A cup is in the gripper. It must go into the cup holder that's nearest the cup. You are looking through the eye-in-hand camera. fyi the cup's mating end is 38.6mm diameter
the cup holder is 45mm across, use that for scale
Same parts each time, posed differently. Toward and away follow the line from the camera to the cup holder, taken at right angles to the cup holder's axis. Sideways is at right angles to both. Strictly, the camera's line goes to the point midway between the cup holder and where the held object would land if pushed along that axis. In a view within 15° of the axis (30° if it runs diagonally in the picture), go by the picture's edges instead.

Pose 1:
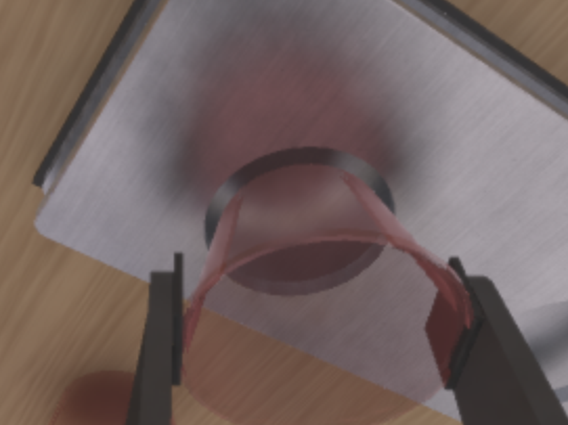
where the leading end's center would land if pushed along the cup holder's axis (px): (298, 227)

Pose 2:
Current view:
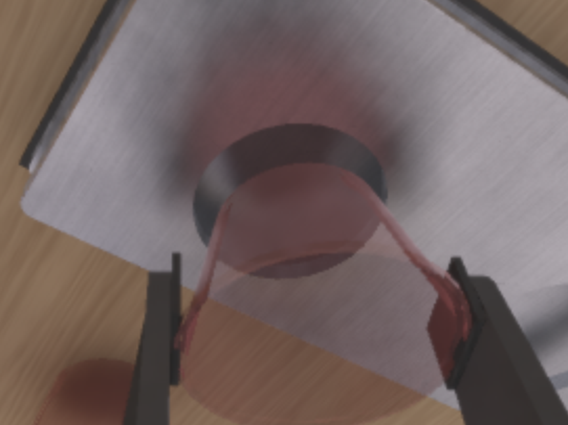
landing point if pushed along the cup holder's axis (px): (295, 222)

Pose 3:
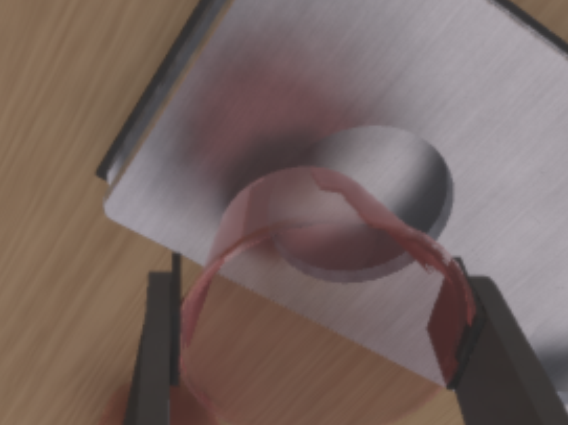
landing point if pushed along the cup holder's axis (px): (293, 218)

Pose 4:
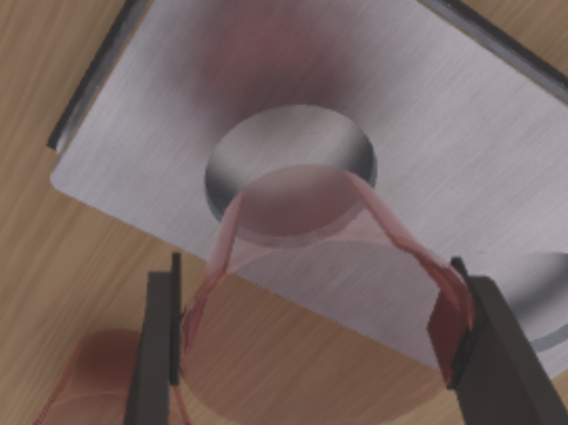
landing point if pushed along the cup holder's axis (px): (290, 175)

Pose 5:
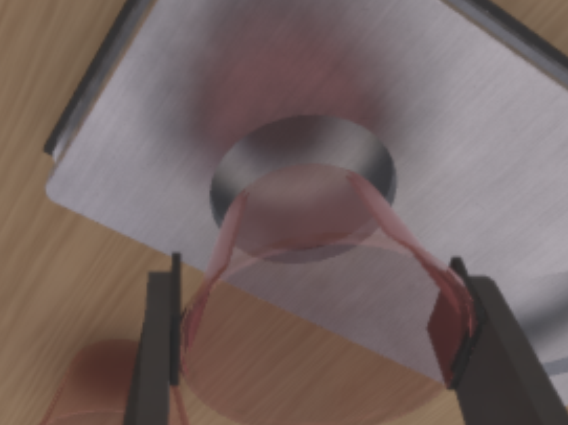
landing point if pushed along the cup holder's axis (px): (299, 204)

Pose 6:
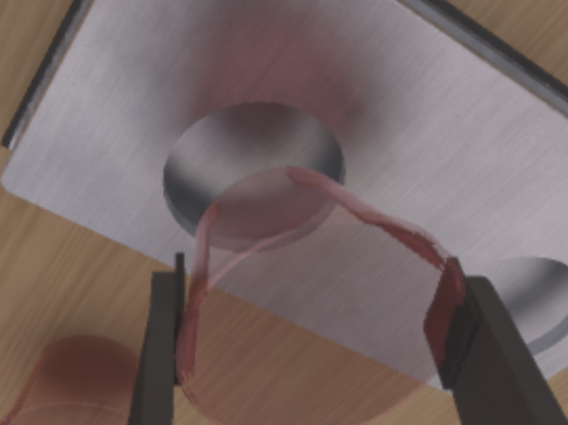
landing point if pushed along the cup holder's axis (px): (269, 201)

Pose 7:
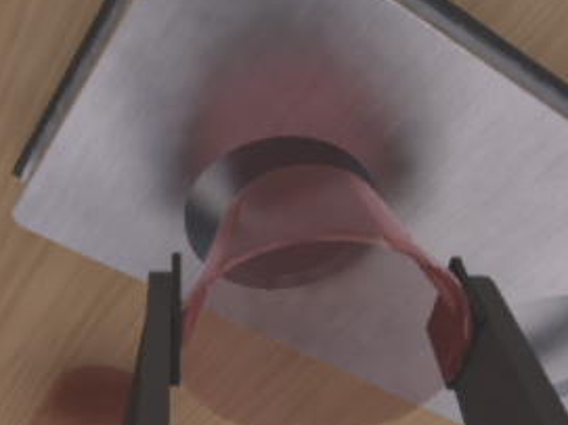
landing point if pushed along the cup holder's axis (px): (301, 231)

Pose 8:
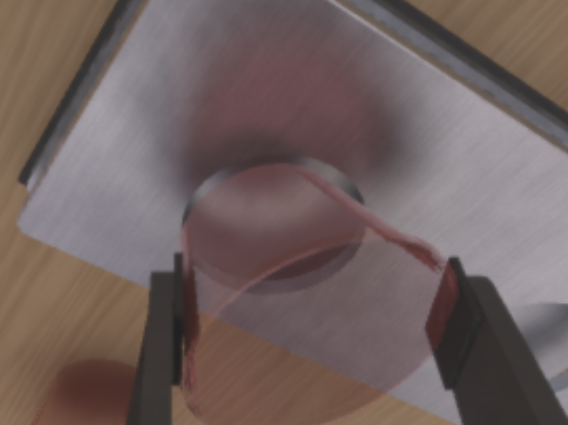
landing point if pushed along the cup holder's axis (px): (256, 216)
